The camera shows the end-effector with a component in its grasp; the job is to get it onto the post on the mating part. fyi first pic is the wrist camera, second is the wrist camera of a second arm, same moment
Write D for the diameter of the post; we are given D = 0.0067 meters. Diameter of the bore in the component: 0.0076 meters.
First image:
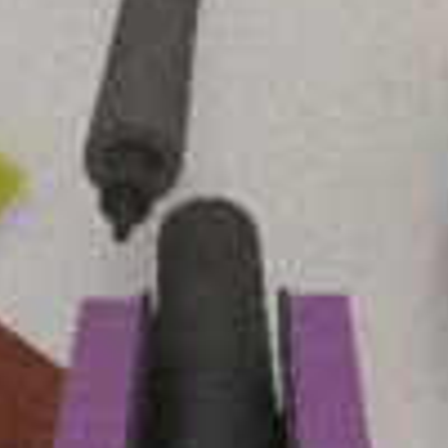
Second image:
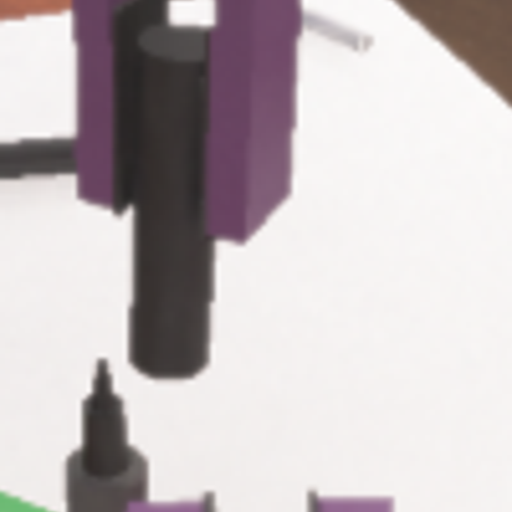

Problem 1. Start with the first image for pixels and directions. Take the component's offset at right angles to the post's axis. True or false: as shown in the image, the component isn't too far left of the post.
True
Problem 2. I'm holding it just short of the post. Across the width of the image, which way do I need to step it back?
To the left.
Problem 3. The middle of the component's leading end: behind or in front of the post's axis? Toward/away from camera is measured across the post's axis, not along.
In front
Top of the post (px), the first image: [120, 235]
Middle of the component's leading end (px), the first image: [208, 240]
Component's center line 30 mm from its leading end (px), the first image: [215, 420]
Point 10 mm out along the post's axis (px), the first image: [112, 285]
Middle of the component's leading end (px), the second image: [168, 359]
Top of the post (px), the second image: [102, 362]
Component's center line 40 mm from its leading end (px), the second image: [182, 80]
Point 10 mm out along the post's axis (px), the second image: [100, 298]
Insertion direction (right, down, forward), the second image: [-0.05, 0.80, 0.59]
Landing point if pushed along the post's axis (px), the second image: [169, 377]
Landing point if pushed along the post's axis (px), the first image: [209, 226]
